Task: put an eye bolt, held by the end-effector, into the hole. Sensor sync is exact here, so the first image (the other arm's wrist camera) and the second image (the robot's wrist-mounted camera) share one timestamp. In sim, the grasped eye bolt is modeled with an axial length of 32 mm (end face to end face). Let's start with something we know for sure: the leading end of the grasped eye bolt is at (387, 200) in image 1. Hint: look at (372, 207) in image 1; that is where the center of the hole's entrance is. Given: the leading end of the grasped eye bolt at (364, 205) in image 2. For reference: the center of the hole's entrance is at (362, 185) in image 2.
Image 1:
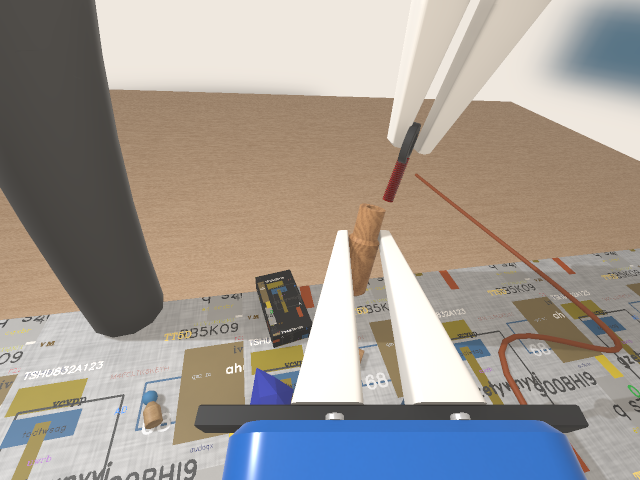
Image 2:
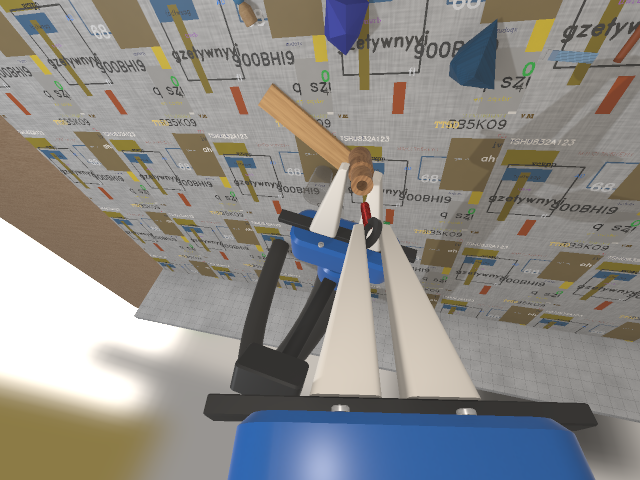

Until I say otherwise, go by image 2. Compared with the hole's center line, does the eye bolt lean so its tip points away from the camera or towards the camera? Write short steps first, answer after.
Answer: If it were straight, the eye bolt would be seen about 29° from end-on
It's seen about 34° from end-on
Its rear end leans 34 - 29 = 5° away from the camera, so its tip points towards the camera
=> Towards

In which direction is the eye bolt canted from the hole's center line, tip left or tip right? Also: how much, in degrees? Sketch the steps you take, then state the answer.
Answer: Tip at (364, 205)
30 mm back along its center line: (370, 240)
If it were straight, that would be at (367, 236)
The difference has a component of 2.9 px right
At about 2.16 px/mm, that's 2.9 / 2.16 = 1.3 mm
Its rear end leans asin(1.3 / 30) = 2° that way, so its tip points left
=> Left, 2°

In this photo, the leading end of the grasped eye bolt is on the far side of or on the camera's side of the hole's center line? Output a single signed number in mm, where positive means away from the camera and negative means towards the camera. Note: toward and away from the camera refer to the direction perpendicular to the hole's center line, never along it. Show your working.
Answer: Image 2: tip at (364, 205), hole at (362, 185)
Image 1: tip at (387, 200), hole at (372, 207)
Let g be the gap along the axis, d the offset away from image 2's camera, and s the offset to the right in image 2
s ≈ 0.5 mm
In image 2 it looks 10.8 mm out along the axis: 0.43 g + 0.9 d = 10.8
In image 1 it looks 4.6 mm out along the axis: 0.98 g - 0.19 d + 0.12 s = 4.6
Solving: g = 6.4 mm, d = 9.0 mm
=> 9.0

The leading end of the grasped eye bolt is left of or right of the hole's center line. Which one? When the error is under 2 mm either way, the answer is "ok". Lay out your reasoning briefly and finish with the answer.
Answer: Tip at (364, 205), hole at (362, 185)
Gap along the axis ≈ 6.3 mm
Pushed straight in, it lands at (364, 200)
Its miss has a component of 0.8 px right
Scale that way ≈ 1.81 px/mm
Offset = 0.8 / 1.81 = 0.4 mm
=> ok

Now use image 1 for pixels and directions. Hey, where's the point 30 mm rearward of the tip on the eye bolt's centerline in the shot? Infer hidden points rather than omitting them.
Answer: (414, 128)

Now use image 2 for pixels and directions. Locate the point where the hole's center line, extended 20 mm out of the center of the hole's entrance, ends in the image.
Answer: (363, 203)

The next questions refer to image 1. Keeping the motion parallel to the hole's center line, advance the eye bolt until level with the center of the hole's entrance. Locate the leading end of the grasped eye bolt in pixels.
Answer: (383, 214)

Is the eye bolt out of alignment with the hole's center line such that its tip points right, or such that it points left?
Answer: Left

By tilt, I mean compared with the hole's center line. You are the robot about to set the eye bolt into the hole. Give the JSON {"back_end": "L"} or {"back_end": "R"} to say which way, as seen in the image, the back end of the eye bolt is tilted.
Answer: {"back_end": "R"}
